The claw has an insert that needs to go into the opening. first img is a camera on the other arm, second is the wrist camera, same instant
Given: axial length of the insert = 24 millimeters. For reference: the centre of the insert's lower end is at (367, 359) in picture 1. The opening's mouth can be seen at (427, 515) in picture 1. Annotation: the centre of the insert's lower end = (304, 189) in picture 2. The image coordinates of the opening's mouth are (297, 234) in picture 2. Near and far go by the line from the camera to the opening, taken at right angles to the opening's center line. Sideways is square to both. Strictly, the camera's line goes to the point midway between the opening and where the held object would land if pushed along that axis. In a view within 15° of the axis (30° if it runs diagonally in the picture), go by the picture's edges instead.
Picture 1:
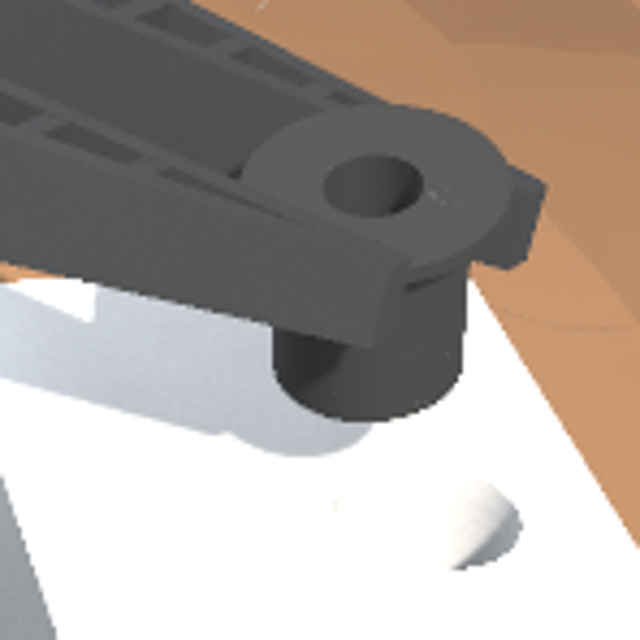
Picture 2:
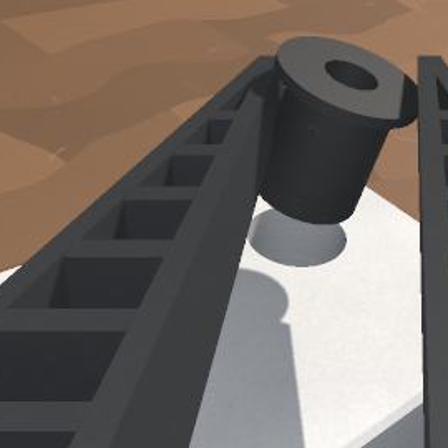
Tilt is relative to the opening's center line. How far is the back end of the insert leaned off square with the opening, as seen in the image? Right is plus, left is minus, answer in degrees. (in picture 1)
-5°
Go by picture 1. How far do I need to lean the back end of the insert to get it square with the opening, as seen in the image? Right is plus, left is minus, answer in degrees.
5°
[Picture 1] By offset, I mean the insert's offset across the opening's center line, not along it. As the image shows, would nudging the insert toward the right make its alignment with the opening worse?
No
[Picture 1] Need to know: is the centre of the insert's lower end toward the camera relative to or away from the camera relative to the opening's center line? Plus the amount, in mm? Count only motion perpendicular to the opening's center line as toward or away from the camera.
away, 3.6 mm
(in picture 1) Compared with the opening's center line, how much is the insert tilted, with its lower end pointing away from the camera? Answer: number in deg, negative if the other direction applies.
11
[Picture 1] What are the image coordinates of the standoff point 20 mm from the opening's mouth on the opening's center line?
(456, 364)
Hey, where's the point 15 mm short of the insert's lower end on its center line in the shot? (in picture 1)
(370, 255)
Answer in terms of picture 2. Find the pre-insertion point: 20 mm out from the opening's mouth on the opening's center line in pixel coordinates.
(310, 147)
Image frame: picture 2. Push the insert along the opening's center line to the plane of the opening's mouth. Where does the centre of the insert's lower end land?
(293, 265)
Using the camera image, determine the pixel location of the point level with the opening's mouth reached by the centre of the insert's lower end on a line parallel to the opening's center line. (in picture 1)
(346, 484)
